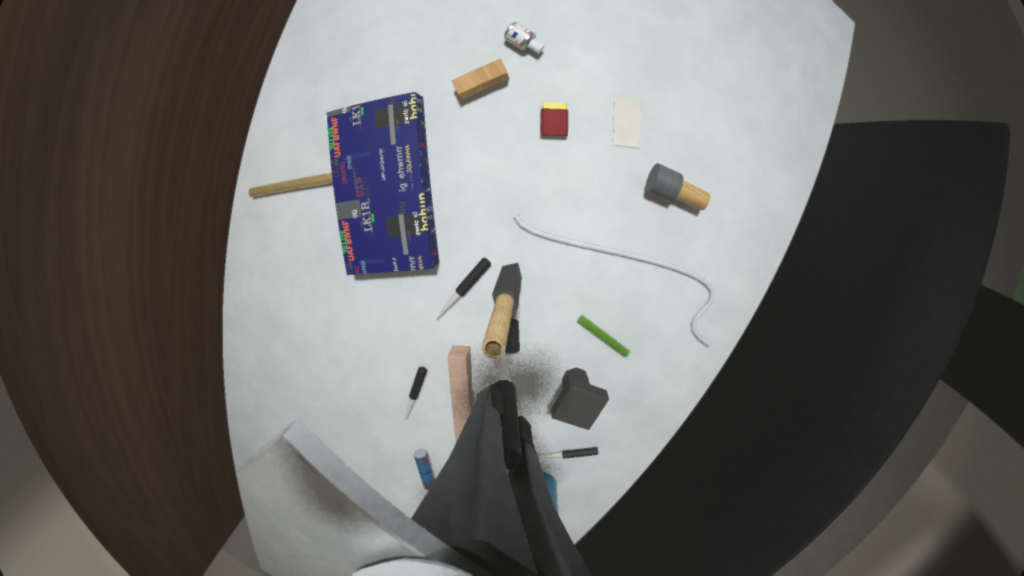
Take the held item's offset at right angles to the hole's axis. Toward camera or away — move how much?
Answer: 5.0 mm away from the camera.
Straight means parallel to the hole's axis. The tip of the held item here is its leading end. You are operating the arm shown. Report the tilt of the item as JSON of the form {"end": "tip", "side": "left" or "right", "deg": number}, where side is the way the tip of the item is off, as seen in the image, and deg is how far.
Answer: {"end": "tip", "side": "left", "deg": 6.0}
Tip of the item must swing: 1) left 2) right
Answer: 2
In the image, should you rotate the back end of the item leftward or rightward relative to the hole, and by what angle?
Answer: Leftward, 6.0°
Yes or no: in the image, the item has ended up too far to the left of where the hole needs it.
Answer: No
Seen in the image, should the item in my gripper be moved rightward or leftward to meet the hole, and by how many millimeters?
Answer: Leftward, 4.8 mm
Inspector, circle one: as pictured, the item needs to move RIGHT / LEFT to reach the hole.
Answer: Left
